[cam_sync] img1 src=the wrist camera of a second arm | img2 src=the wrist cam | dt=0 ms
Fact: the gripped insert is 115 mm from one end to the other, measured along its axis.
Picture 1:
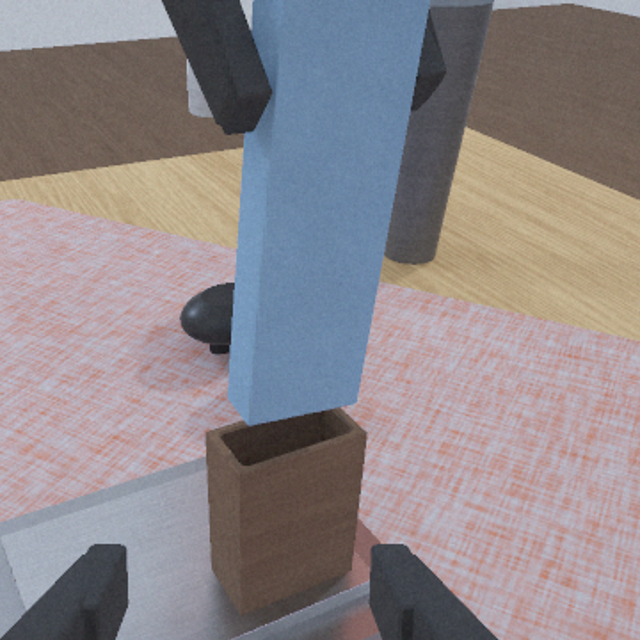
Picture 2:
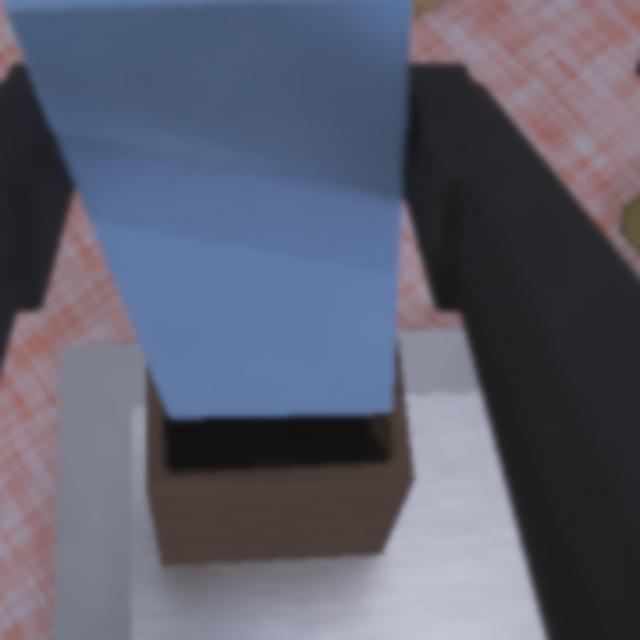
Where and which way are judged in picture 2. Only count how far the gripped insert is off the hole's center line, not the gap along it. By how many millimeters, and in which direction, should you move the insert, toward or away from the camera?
3 mm toward the camera
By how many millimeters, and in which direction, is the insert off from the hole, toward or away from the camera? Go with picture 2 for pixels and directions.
3 mm away from the camera
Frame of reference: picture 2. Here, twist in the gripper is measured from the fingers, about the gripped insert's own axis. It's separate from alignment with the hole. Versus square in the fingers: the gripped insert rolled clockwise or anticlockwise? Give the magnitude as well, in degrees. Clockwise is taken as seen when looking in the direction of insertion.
0°
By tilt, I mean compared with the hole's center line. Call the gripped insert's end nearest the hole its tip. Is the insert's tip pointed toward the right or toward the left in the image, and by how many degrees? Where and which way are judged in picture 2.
Toward the right, 4°
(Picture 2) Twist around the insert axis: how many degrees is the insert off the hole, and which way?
3°, clockwise
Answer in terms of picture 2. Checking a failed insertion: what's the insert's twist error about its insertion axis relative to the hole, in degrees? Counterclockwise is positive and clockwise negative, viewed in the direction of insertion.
-3°
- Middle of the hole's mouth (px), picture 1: (286, 431)
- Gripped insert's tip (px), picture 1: (292, 403)
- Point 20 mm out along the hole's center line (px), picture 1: (288, 369)
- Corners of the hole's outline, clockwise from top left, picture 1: (218, 433), (323, 400), (353, 429), (244, 466)
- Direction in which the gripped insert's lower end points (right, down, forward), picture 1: [-0.07, 0.82, 0.57]
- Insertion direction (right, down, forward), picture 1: [0.00, 0.80, 0.60]
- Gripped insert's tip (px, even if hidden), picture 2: (279, 368)
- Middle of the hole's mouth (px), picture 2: (276, 411)
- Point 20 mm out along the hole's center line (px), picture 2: (280, 370)
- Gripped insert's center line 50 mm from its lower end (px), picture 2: (257, 235)
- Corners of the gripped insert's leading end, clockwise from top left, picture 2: (176, 330), (381, 325), (386, 409), (174, 413)
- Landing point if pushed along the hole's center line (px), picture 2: (277, 391)
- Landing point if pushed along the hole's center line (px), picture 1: (290, 437)
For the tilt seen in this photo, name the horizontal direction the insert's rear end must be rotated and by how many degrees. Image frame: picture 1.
Left, 4°
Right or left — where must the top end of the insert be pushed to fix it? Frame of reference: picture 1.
It must be pushed to the left.
